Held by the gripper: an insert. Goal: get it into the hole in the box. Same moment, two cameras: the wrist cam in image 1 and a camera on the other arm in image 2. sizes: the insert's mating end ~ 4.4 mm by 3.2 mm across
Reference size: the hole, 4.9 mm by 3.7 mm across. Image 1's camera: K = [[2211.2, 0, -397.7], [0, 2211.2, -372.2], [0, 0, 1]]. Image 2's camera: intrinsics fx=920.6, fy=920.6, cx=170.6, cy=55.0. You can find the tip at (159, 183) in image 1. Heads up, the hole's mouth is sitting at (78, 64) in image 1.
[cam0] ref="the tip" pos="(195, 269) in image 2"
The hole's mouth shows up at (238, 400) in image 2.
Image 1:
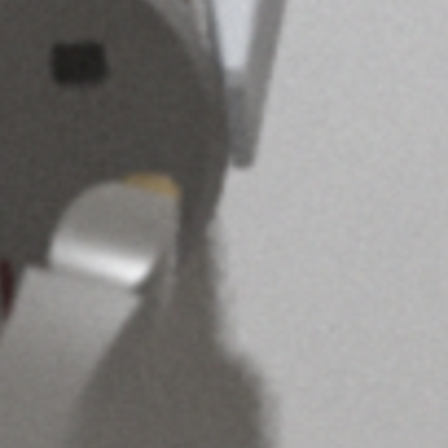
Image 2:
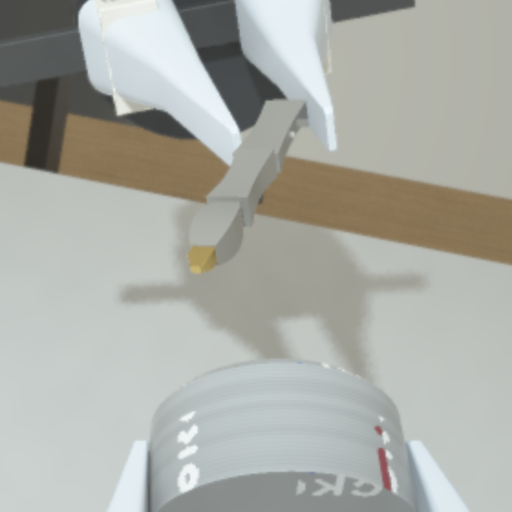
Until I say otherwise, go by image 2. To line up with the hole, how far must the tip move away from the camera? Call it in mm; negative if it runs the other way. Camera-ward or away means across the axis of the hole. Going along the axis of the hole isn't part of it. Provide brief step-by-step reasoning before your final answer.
Tip at (195, 269), hole at (238, 400)
Gap along the axis ≈ 27.3 mm
Pushed straight in, it lands at (197, 423)
Its miss has a component of 23.1 px further from the camera
Scale that way ≈ 3.64 px/mm
Offset = 23.1 / 3.64 = 6.3 mm
Final answer: -6.3
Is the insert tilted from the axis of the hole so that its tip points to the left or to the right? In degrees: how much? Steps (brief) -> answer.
Tip at (195, 269)
50 mm back along its center line: (267, 143)
If it were straight, that would be at (193, 73)
The difference has a component of 72.7 px to the right
At about 4.72 px/mm, that's 72.7 / 4.72 = 15.4 mm
Its rear end leans asin(15.4 / 50) = 18° that way, so its tip points to the left
Final answer: Left, 18°
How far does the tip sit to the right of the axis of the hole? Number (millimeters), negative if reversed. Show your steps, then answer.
Tip at (195, 269), hole at (238, 400)
Gap along the axis ≈ 27.3 mm
Pushed straight in, it lands at (197, 423)
Its miss has a component of 41.7 px to the left
Scale that way ≈ 7.02 px/mm
Offset = 41.7 / 7.02 = 5.9 mm
Final answer: -5.9
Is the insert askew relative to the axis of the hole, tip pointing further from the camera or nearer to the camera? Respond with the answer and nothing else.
Nearer
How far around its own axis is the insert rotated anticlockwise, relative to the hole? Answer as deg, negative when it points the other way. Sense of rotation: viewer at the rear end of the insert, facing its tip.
-12
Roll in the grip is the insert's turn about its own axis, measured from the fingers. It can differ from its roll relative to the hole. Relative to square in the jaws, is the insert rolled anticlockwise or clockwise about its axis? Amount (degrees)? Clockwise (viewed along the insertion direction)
0°
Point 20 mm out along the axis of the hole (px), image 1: (76, 90)
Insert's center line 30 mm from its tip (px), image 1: (36, 400)
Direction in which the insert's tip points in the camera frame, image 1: [0.48, -0.27, 0.84]
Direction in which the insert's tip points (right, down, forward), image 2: [-0.33, 0.34, -0.88]
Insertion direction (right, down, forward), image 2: [-0.01, 0.64, -0.77]
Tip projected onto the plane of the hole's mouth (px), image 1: (152, 134)
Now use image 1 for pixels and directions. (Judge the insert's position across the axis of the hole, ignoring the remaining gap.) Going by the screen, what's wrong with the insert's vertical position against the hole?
It's low
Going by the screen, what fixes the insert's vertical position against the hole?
Bring it higher
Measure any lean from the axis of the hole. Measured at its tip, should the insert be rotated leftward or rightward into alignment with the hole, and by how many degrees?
Leftward, 17°
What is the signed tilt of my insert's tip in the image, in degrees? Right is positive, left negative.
17°
